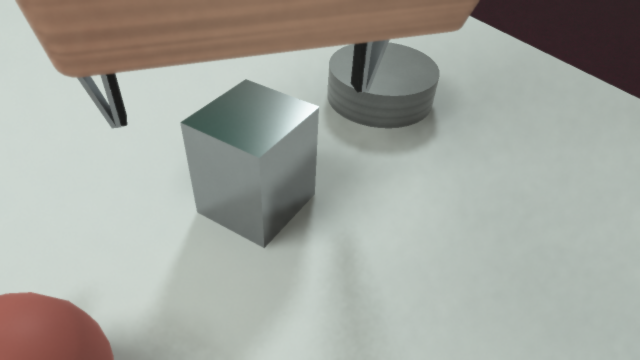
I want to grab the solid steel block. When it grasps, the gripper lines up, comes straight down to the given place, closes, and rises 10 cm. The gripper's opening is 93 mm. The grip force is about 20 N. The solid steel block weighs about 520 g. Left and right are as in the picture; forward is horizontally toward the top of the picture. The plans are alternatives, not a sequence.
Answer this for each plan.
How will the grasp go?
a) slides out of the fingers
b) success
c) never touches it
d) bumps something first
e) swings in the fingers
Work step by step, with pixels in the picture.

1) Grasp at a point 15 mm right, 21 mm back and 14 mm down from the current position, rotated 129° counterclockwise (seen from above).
Open fingertips: (193, 124) and (385, 213)
Their height above the table: 29 mm
Way in: clear.
The fingers overlap it by 18 mm from their tips.
Width at the pads: 35 mm
Once gripped, the pads press on it head-on.
Weight: about 520 g
Center of mass: (254, 162), 1 mm horizontally from the middle of where it's gripped
The pads can hold that.
Answer: b

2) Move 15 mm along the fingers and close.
Open fingertips: (135, 151) and (350, 117)
Their height above the table: 29 mm
Way in: clear.
The fingers overlap it by 19 mm from their tips.
They meet a corner or a slope.
That's too steep for friction to hold.
Answer: a

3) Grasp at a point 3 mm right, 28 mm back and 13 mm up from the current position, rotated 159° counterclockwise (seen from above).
Open fingertips: (110, 109) and (379, 124)
Their height above the table: 57 mm
Way in: clear.
Between the pads: nothing. They close 9 mm short of it.
Answer: c

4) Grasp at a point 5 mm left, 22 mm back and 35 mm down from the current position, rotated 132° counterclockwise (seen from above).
Open fingertips: (152, 164) and (332, 246)
Their height above the table: 9 mm
Way in: clear.
The fingers overlap it by 39 mm from their tips.
Width at the pads: 36 mm
Once gripped, the pads press on it head-on.
Weight: about 520 g
Center of mass: (254, 162), 12 mm horizontally from the middle of where it's gripped
The pads can hold that.
Answer: b

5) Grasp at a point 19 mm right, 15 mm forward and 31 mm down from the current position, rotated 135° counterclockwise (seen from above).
Open fingertips: (213, 115) and (386, 174)
Their height above the table: 13 mm
Way in: clear.
Between the pads: nothing. They close 7 mm to the side of it.
Answer: c
